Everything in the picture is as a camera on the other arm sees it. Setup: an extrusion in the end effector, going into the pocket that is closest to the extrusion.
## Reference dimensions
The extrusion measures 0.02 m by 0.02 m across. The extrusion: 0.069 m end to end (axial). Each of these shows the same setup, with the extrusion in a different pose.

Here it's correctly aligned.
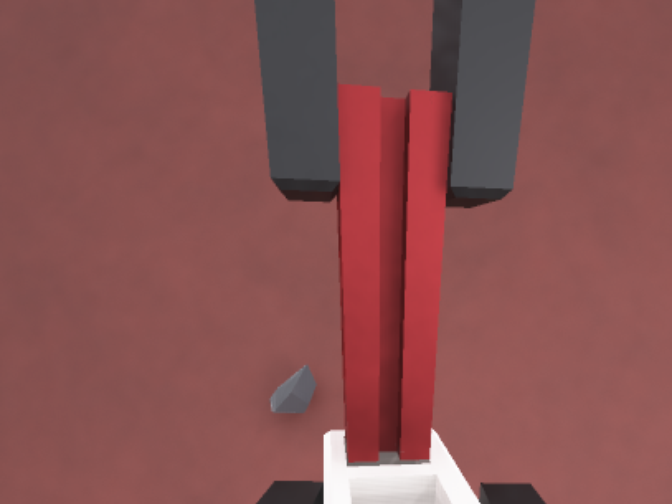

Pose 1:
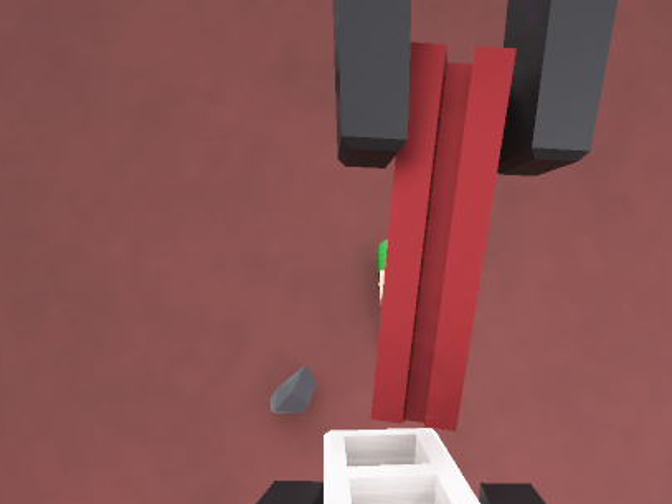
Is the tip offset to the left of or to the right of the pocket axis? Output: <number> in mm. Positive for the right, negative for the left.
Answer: 8.2

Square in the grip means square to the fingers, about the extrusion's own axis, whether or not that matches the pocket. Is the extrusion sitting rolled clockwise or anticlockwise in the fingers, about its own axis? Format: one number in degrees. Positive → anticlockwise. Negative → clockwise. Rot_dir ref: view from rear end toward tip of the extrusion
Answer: -16

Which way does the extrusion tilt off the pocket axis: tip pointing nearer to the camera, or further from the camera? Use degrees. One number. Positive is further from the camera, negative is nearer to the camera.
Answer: -9

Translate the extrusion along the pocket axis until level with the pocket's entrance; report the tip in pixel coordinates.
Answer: (415, 451)

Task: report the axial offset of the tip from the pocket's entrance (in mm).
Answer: 9.0 mm

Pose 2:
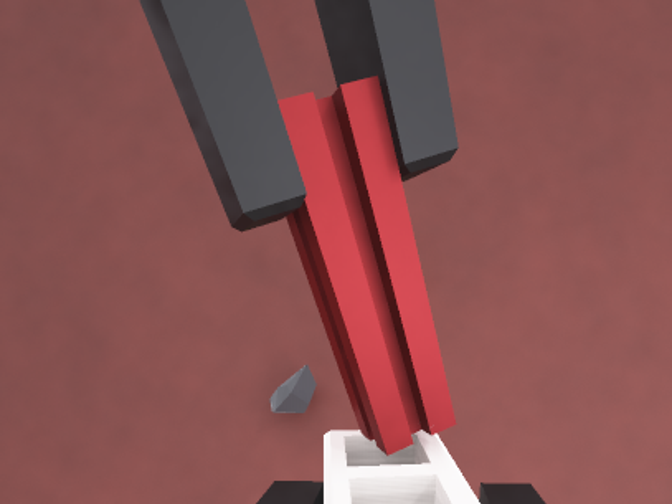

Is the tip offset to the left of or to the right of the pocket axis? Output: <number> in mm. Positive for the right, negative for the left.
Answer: 5.7

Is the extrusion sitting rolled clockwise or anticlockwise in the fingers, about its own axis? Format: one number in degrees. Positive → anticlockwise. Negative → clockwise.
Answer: 0

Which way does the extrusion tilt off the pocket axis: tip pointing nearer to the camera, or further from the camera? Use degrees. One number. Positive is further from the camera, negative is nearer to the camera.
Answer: 4

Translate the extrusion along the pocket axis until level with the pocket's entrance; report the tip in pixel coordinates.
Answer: (406, 441)

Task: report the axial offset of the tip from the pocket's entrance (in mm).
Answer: 3.7 mm

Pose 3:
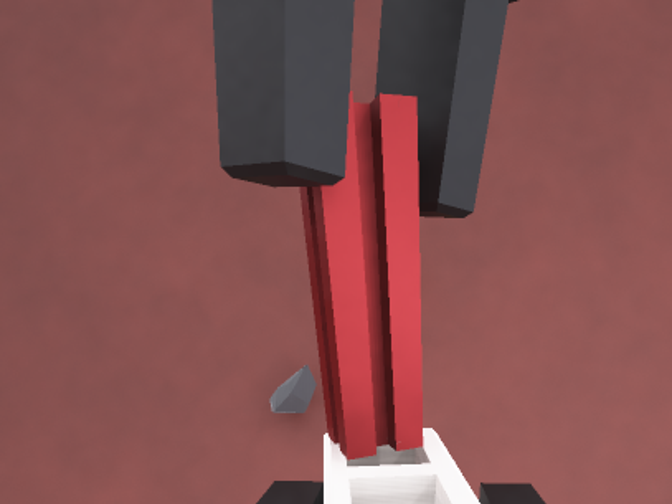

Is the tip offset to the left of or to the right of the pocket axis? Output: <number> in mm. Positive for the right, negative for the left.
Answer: -2.9

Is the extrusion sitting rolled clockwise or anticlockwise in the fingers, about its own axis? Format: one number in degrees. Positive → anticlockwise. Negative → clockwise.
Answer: -22

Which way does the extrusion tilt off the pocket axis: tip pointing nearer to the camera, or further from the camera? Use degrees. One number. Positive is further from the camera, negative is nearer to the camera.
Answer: -2

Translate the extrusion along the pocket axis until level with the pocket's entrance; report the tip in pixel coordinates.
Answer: (373, 445)

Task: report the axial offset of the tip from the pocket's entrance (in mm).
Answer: 1.2 mm
